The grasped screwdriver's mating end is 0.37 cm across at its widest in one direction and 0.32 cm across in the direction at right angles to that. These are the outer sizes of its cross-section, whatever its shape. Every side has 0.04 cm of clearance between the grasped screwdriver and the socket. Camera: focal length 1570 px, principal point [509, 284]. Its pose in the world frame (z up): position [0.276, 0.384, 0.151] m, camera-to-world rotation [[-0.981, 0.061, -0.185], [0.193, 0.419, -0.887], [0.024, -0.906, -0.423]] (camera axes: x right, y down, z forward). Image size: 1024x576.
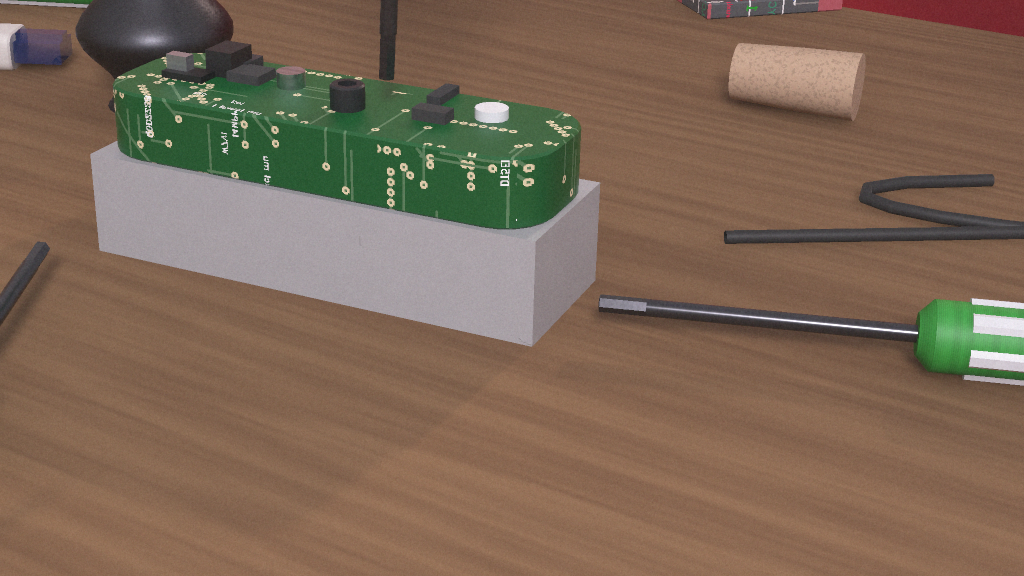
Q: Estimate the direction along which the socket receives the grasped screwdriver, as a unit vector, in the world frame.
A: [0.00, 0.00, -1.00]
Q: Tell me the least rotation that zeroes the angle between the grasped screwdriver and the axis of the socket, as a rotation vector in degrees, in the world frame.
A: [2, 2, 0]
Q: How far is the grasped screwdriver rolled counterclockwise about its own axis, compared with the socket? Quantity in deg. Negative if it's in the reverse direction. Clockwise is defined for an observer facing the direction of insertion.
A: -5
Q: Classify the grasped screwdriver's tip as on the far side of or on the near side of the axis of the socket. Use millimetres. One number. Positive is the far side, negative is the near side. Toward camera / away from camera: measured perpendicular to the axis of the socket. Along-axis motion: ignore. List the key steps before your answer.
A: Tip at [386, 78], socket at [347, 83]
Gap along the axis ≈ 2.6 mm
Pushed straight in, it lands at [386, 89]
Its miss has a component of 6.4 px to the near side
Scale that way ≈ 1.43 px/mm
Offset = 6.4 / 1.43 = 4.5 mm
Final answer: -4.5
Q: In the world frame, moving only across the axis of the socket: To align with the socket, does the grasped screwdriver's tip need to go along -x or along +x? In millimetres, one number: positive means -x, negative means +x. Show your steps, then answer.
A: Move right ≈ -8.5 mm, along [-0.99, 0.11, 0.00]
Move to the far side ≈ 4.5 mm, along [-0.11, -0.99, 0.00]
x: -8.5 × -0.99 + 4.5 × -0.11 = 7.9 mm
Final answer: -7.9
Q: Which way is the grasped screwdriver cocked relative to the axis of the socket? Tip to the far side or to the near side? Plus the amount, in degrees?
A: 2 deg to the far side
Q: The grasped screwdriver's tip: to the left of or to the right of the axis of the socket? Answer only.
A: right
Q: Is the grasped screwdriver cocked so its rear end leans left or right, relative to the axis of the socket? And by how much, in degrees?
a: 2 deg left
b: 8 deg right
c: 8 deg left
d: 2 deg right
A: d
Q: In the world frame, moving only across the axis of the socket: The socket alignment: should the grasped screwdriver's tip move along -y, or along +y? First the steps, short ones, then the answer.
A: Move right ≈ -8.5 mm, along [-0.99, 0.11, 0.00]
Move to the far side ≈ 4.5 mm, along [-0.11, -0.99, 0.00]
y: -8.5 × 0.11 + 4.5 × -0.99 = -5.4 mm
Final answer: -y
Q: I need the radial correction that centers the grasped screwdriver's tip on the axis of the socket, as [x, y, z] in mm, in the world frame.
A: [8.0, -5.4, 0.0]
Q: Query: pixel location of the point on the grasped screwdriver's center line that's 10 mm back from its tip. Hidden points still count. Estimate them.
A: [388, 33]
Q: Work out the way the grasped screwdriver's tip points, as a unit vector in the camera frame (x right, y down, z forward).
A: [-0.07, 0.89, 0.44]
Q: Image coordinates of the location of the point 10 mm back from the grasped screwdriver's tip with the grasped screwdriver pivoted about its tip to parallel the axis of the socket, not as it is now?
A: [386, 32]
